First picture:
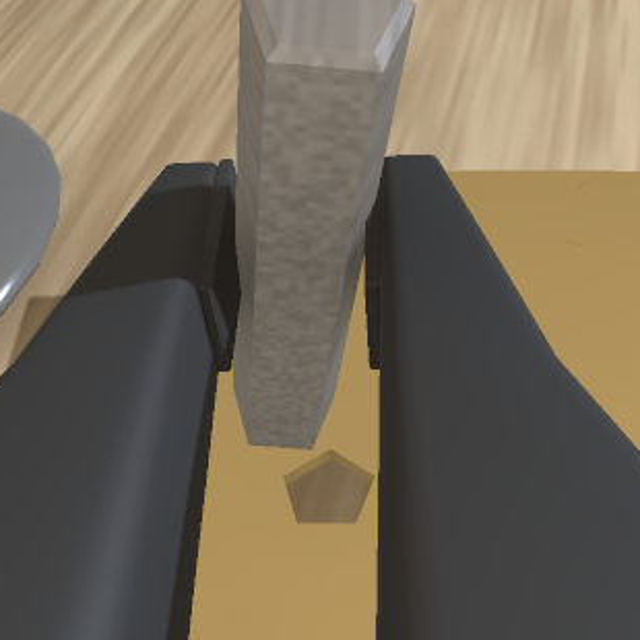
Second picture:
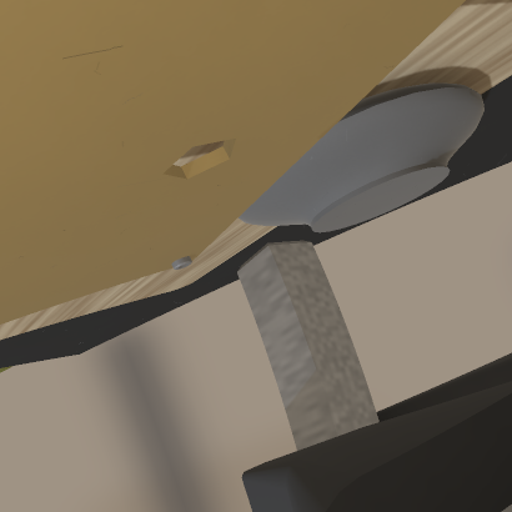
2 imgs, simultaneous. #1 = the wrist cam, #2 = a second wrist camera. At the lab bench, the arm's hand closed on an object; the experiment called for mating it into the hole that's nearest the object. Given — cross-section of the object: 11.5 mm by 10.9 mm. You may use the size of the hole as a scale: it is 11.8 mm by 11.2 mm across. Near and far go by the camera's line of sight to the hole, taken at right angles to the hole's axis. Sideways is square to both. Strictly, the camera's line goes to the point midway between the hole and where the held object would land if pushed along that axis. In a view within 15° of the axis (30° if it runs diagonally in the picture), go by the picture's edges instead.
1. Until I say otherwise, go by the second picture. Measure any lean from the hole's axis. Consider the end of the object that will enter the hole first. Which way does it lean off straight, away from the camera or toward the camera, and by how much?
Away from the camera, 15°

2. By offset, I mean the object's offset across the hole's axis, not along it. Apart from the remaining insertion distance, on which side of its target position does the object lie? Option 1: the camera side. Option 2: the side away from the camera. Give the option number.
2

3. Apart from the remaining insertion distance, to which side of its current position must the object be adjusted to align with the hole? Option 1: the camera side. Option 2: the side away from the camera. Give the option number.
1

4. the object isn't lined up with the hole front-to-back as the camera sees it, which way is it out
back, away from the camera

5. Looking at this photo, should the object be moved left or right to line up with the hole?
It should be moved left.
